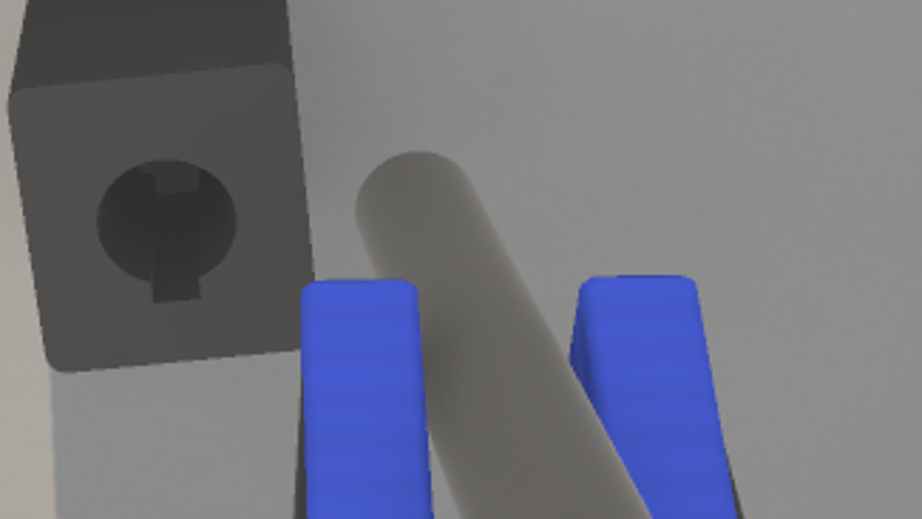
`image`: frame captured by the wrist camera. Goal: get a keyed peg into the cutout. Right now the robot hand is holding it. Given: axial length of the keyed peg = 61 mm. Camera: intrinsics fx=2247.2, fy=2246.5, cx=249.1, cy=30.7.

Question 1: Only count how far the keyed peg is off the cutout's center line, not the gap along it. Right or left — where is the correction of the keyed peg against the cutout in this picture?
Left

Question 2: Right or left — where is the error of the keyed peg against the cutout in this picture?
Right

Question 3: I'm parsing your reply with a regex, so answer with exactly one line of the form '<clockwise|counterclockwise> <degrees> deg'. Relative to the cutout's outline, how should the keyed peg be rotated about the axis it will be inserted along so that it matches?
counterclockwise 5 deg

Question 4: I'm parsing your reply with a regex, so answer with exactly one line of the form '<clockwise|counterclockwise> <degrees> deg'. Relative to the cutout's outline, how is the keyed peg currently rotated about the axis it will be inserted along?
clockwise 5 deg

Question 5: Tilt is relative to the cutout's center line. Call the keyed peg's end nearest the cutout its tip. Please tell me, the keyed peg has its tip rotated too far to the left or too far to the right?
Too far to the left.

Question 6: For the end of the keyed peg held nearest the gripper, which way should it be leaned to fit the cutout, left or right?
left

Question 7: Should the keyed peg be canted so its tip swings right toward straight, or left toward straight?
Right

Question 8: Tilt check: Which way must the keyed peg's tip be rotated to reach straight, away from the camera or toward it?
The tip must be rotated 8° toward the camera.
